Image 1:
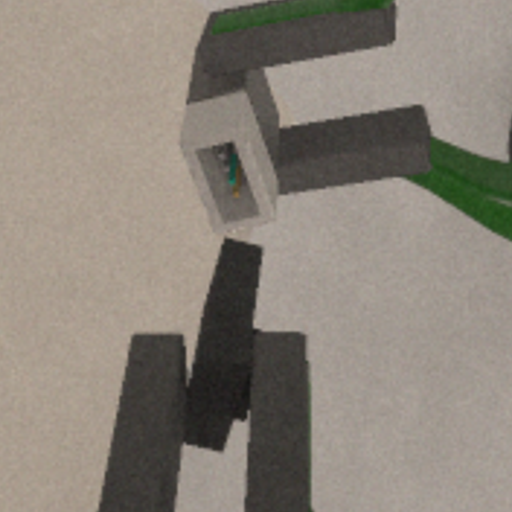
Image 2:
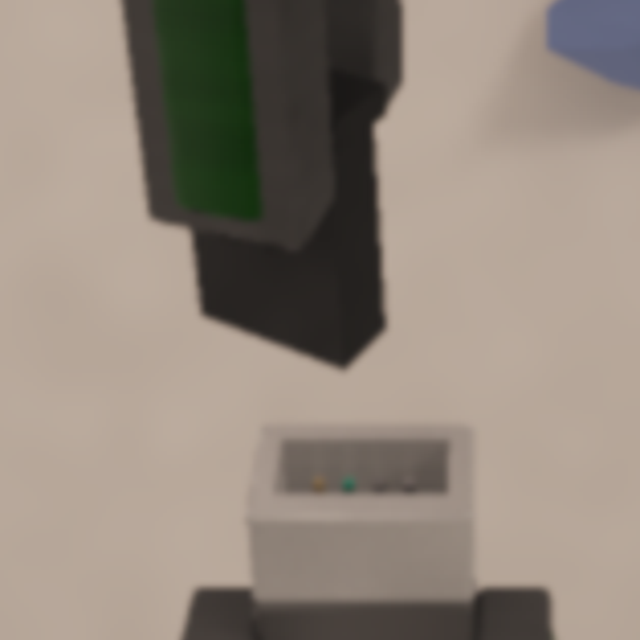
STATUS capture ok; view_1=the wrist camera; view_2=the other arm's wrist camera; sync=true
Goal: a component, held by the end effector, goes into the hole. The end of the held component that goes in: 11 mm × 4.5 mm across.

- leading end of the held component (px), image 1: [233, 276]
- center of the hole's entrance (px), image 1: [228, 183]
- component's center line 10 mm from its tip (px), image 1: [221, 345]
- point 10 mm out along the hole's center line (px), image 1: [223, 238]
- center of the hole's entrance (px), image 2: [362, 466]
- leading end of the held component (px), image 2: [293, 326]
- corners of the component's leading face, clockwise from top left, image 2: [200, 319], [246, 281], [387, 333], [344, 375]
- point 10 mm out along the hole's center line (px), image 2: [356, 350]
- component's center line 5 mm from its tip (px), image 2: [287, 259]
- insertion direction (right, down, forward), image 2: [0.00, 0.88, 0.48]
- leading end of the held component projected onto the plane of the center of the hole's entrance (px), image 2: [305, 467]
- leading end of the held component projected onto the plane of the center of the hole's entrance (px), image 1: [238, 207]

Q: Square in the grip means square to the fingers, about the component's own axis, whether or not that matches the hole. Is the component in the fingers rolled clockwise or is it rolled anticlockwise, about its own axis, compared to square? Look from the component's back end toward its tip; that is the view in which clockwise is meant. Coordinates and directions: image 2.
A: clockwise

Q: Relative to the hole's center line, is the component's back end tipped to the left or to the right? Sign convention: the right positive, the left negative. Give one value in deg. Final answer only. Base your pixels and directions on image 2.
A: 0

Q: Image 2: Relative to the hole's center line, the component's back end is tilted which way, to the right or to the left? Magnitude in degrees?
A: 0°

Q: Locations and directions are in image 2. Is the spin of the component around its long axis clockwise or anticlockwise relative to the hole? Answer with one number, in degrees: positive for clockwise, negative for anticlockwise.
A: 30
